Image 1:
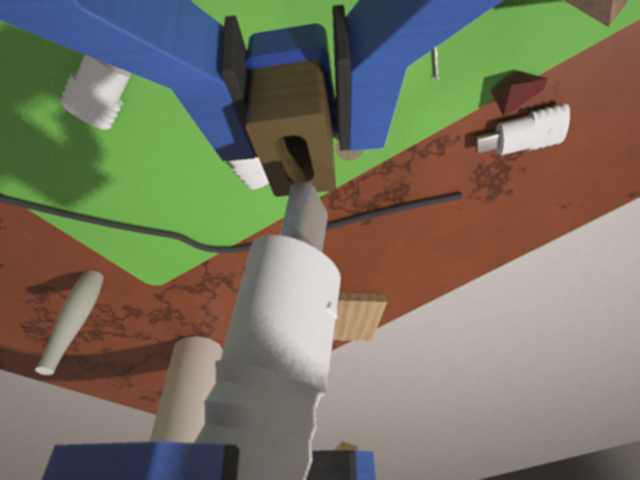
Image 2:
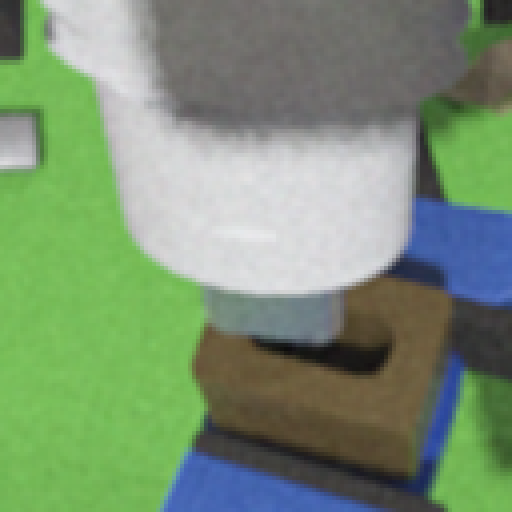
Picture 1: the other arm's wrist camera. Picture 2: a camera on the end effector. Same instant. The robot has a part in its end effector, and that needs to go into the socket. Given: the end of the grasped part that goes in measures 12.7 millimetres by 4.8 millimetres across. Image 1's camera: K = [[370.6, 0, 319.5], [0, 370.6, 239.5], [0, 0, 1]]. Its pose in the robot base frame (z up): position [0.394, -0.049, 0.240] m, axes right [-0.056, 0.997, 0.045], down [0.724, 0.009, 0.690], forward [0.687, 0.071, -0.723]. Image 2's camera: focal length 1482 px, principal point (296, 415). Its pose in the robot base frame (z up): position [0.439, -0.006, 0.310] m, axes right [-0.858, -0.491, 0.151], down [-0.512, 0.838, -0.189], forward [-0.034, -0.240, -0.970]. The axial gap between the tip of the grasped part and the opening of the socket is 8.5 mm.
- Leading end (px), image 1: (310, 200)
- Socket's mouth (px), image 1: (295, 160)
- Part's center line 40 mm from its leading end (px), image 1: (269, 410)
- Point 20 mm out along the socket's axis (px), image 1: (295, 241)
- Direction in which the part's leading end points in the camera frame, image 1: [0.14, -0.86, 0.49]
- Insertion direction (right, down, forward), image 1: [-0.03, -0.86, 0.51]
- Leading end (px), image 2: (274, 315)
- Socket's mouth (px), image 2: (320, 334)
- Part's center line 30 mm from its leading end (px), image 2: (257, 100)
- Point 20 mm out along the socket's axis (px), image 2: (305, 246)
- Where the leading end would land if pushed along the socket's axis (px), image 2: (282, 349)
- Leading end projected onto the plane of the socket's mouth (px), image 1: (309, 169)
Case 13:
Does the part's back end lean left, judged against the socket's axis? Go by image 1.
Yes
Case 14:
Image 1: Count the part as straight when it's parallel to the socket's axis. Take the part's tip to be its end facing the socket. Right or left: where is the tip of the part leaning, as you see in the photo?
right
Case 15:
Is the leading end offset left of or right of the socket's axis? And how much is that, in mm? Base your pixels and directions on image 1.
Right, 3 mm
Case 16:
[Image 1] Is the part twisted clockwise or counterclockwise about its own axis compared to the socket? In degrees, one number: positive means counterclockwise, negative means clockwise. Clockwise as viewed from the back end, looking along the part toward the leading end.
9
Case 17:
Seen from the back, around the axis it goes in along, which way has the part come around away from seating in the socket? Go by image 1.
Counterclockwise
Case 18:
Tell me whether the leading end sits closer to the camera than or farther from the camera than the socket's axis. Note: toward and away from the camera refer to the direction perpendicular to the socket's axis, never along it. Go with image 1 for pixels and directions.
Farther
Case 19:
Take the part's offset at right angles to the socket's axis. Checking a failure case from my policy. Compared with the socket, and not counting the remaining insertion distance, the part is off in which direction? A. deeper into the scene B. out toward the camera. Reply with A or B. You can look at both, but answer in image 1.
A
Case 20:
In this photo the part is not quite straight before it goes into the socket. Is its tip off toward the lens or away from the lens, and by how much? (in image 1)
Toward the lens, 2°
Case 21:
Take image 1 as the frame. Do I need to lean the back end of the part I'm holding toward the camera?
Yes.
